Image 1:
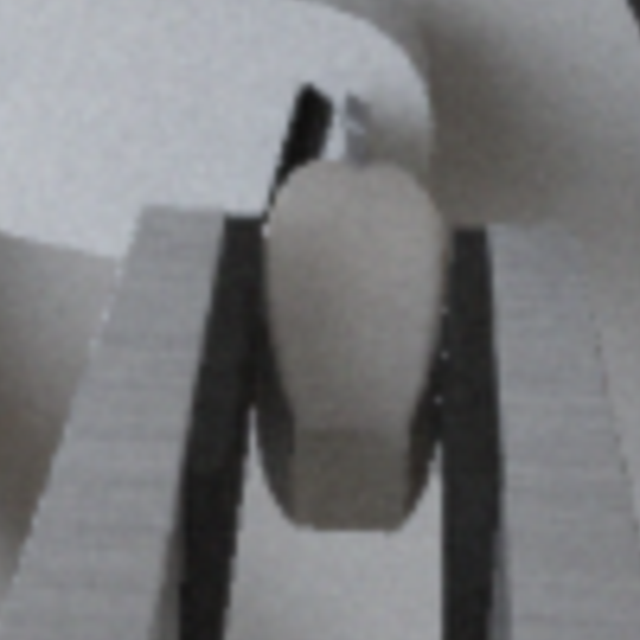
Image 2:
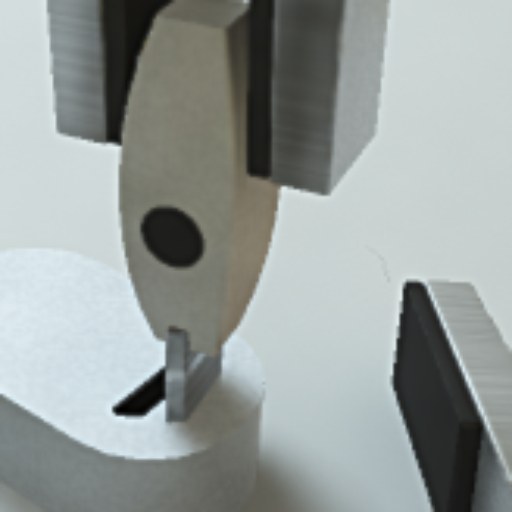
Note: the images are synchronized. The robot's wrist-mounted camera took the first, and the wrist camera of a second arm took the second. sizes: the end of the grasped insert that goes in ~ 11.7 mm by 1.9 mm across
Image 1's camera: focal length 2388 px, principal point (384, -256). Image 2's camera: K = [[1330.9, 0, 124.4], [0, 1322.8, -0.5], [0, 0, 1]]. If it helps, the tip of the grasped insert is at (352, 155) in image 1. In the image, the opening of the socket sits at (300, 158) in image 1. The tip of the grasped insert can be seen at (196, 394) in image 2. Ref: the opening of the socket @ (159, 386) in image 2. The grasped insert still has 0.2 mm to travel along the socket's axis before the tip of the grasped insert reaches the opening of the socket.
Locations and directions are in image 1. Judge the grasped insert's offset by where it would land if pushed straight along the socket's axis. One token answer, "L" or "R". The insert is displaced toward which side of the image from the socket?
R
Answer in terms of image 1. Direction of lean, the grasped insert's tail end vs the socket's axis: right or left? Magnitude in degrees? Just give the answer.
Left, 1.8°
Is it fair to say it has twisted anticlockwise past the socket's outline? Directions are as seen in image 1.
Yes
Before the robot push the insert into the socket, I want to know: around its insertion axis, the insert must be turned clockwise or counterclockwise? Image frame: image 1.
Clockwise
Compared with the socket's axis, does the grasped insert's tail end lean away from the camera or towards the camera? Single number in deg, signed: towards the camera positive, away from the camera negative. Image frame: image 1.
0.6
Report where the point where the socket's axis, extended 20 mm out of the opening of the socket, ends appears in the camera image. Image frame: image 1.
(302, 282)
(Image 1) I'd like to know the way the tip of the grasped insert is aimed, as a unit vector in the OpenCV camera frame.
[-0.01, -0.28, 0.96]
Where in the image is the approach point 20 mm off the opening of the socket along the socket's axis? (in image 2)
(165, 235)
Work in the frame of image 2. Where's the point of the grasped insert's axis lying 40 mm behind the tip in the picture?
(204, 66)
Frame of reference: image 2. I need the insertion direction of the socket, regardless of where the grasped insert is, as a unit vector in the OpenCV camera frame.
[-0.02, 0.91, 0.40]
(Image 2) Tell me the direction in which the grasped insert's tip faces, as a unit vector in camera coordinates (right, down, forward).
[0.00, 0.92, 0.38]
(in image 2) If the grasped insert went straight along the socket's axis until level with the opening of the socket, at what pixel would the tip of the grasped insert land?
(196, 396)
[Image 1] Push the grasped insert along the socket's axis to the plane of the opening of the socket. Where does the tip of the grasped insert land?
(352, 153)
